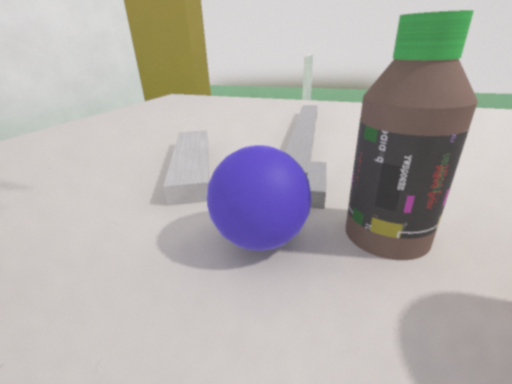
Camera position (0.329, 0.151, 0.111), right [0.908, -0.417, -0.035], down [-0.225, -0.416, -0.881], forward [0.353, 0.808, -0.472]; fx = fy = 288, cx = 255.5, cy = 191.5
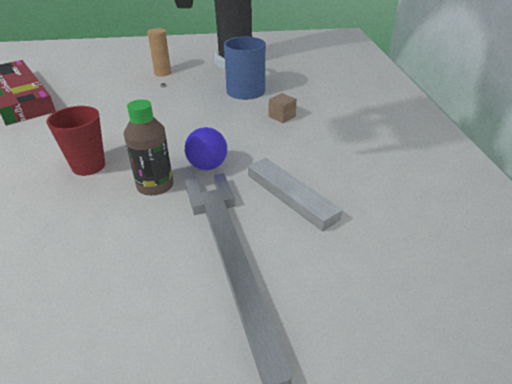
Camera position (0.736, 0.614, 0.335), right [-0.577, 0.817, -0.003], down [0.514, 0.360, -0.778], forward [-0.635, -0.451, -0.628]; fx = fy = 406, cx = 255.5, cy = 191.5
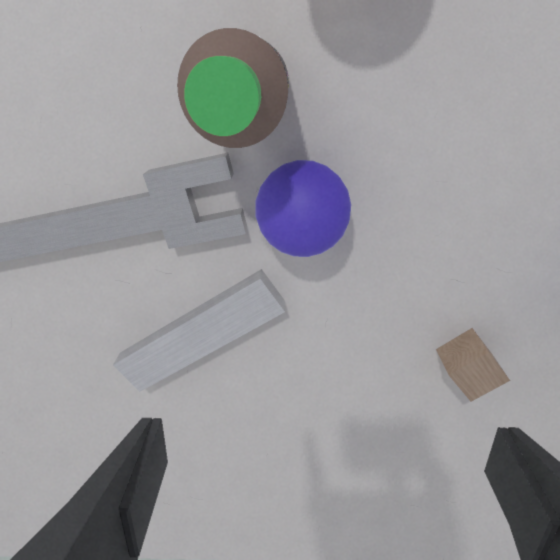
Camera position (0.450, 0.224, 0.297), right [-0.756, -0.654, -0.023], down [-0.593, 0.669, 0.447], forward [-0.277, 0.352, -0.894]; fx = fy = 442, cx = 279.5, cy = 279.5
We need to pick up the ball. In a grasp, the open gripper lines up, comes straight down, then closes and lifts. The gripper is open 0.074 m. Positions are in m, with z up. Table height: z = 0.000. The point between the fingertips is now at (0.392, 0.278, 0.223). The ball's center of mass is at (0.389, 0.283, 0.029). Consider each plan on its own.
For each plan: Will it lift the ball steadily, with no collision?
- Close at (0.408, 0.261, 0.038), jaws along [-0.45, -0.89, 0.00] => No.
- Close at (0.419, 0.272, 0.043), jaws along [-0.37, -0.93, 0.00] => No.
